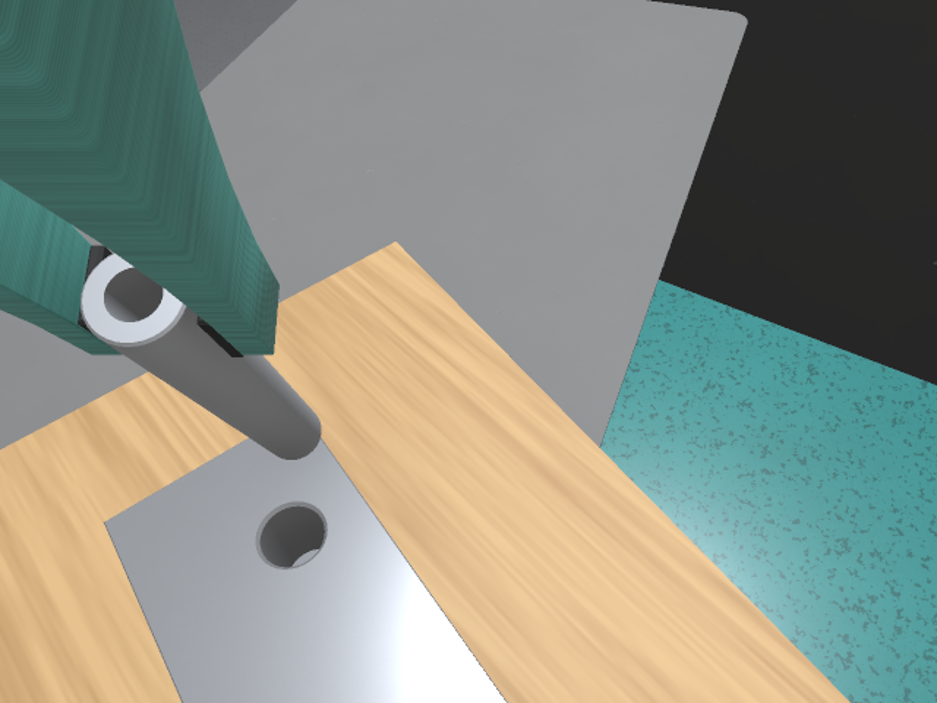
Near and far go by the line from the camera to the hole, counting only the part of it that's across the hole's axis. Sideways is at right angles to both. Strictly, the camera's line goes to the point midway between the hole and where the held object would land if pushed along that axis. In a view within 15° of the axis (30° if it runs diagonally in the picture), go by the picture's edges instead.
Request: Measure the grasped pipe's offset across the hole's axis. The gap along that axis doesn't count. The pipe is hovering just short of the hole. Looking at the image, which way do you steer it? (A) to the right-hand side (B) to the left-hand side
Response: B

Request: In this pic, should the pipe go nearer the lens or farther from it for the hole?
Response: Nearer

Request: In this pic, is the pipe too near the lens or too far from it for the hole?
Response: Too far

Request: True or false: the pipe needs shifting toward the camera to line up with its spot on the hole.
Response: True

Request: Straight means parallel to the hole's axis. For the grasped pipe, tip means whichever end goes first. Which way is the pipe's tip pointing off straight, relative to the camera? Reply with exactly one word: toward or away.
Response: away
